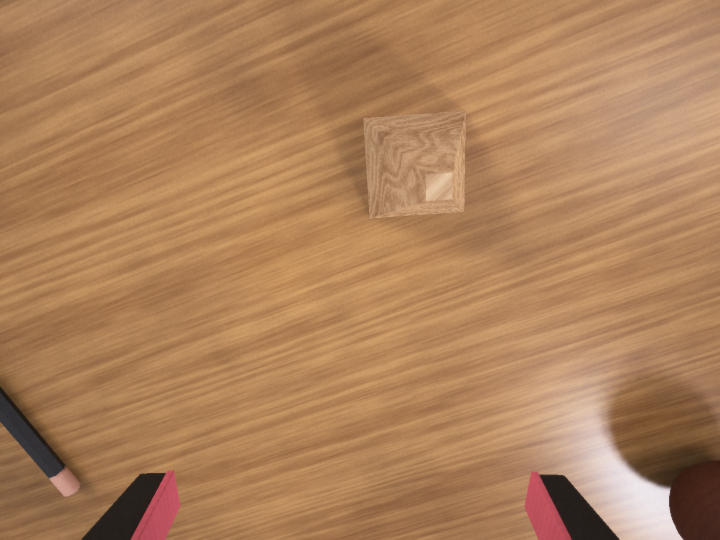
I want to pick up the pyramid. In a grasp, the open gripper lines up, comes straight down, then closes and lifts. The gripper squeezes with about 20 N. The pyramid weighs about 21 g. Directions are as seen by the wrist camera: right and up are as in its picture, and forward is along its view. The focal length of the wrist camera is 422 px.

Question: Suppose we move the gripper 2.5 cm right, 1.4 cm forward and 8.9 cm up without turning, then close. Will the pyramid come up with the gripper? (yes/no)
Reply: yes

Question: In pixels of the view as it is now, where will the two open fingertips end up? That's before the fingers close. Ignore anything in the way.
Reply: [274, 188] and [586, 192]

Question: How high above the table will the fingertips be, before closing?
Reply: 3.9 cm
